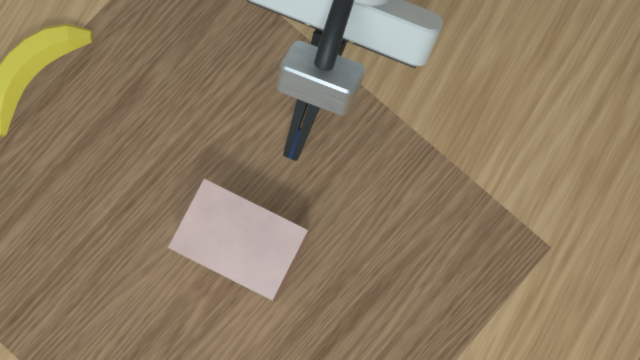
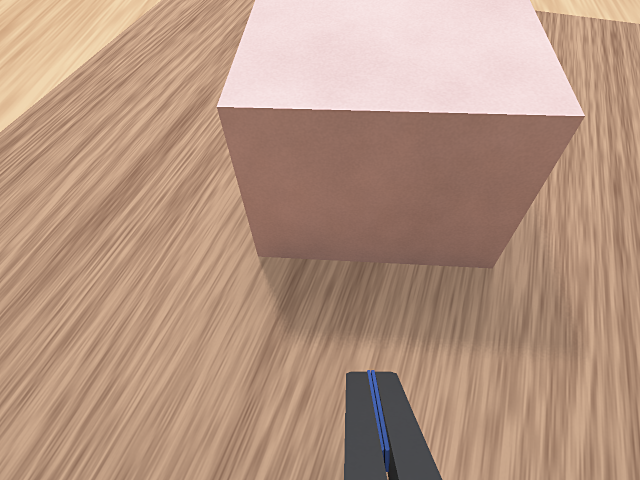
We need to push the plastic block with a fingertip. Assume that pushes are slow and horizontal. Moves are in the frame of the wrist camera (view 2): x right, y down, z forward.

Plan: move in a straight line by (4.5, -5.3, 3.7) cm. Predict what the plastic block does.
It slides, and turns counterclockwise by about 20° (seen from above).

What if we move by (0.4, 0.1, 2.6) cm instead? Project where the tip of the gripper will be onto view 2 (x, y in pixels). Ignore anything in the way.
(372, 355)

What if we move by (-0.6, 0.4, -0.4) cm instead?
(349, 399)

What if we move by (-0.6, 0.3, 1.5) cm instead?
(344, 370)

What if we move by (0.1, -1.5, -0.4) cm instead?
(378, 324)
